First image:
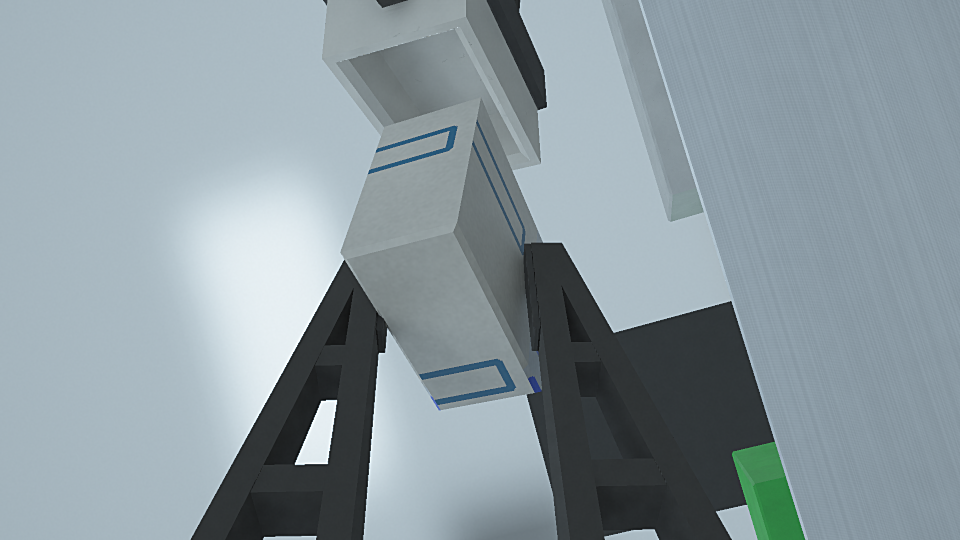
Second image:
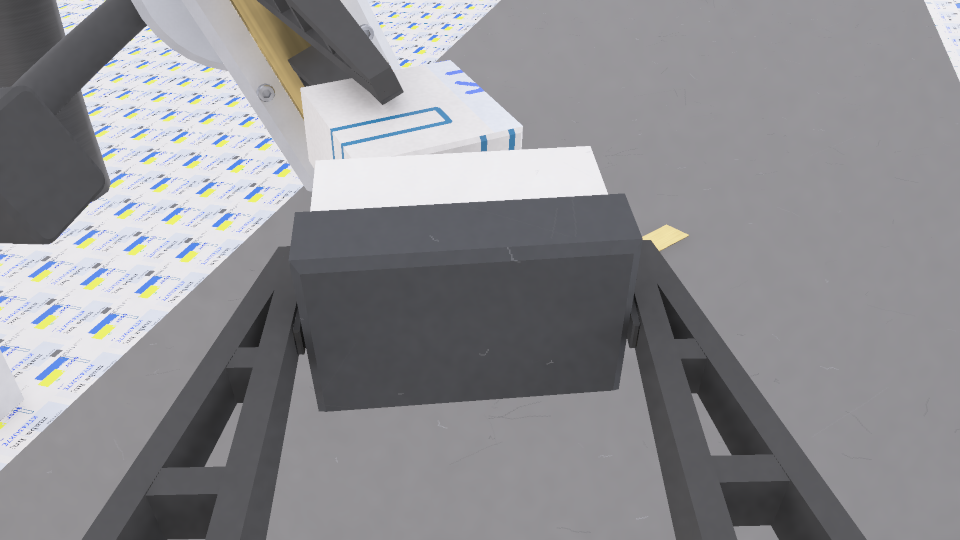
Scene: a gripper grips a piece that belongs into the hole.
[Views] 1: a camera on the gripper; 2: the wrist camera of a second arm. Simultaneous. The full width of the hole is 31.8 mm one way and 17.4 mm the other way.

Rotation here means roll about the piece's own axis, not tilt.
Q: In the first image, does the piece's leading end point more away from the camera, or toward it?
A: Away

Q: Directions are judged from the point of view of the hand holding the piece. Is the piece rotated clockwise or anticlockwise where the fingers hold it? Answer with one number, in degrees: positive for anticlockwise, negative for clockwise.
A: 22

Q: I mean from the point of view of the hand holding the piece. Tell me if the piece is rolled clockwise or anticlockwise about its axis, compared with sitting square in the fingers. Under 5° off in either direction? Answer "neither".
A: Anticlockwise

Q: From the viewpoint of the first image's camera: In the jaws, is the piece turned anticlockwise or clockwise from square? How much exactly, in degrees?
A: Anticlockwise, 22°

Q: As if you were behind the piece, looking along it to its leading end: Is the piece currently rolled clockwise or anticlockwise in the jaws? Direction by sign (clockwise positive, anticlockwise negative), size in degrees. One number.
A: -22
